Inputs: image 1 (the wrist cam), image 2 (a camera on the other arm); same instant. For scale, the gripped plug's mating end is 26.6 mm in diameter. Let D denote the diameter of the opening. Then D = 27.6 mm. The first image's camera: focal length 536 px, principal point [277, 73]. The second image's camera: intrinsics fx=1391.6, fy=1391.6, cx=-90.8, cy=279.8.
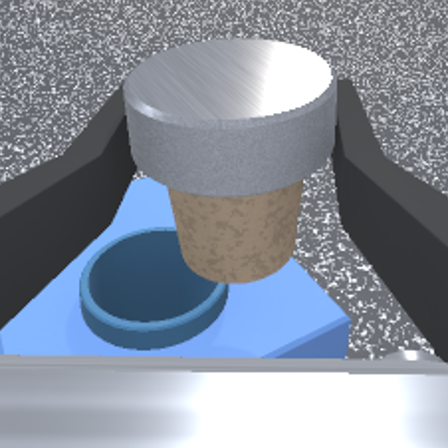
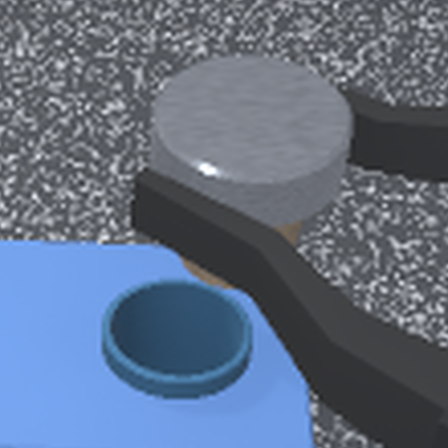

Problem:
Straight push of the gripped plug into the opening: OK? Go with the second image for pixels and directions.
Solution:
No. Tilt the gripped plug's tail end 4° away from the viewer, pivoting on its leading end. Shift the gripped plug 9.9 mm to the left and 14.5 mm toward the viewer. Then guide it straight in.
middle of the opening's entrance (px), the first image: [156, 271]
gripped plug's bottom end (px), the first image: [238, 240]
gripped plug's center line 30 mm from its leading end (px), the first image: [233, 109]
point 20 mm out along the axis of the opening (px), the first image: [153, 190]
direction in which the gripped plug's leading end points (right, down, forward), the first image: [0.00, 0.92, 0.40]
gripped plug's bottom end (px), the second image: [233, 249]
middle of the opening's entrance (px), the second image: [177, 327]
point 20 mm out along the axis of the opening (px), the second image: [183, 255]
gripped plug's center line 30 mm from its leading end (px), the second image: [248, 140]
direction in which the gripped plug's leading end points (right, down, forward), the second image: [0.07, 0.68, 0.73]
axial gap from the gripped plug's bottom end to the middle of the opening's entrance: 10.3 mm
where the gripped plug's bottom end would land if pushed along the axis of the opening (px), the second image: [229, 285]
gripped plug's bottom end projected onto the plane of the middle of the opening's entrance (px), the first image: [237, 281]
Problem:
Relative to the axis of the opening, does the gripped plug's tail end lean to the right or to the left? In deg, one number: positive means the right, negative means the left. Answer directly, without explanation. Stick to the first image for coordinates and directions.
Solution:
-4
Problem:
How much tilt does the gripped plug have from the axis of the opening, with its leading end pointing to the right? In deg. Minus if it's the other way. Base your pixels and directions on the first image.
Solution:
4
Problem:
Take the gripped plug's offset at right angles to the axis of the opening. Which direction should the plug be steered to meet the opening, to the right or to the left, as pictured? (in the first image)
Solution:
It should be steered to the left.
